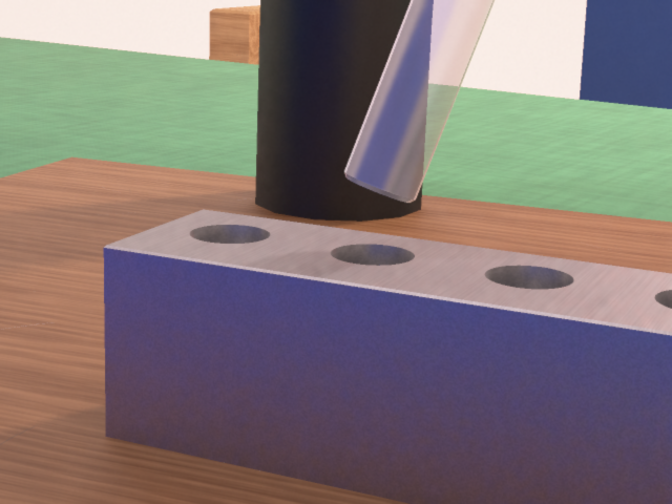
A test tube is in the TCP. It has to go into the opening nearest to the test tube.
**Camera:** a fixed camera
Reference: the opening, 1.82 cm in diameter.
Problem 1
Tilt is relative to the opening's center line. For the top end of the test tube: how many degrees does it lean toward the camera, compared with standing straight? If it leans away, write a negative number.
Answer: -7°

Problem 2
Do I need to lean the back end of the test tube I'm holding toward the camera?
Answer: Yes.

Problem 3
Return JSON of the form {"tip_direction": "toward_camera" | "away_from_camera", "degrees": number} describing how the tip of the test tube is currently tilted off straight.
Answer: {"tip_direction": "toward_camera", "degrees": 7}

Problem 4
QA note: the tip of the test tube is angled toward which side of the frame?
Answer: Left

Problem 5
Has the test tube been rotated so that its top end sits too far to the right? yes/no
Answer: yes

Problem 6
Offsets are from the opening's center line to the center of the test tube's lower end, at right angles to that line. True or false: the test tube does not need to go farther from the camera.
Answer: True

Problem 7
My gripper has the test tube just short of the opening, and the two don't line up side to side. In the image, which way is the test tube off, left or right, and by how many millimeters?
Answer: Right, 0.7 mm
